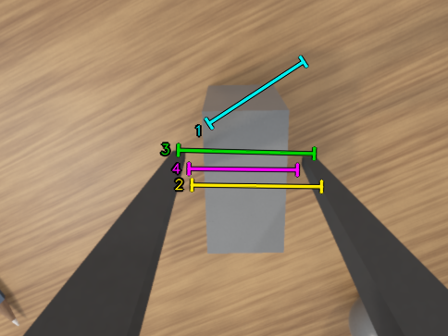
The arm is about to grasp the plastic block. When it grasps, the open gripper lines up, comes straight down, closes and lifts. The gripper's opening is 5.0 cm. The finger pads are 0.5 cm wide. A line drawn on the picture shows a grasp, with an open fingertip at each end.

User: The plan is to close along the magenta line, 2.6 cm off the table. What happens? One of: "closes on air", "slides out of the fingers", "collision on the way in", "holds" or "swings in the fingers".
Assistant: holds
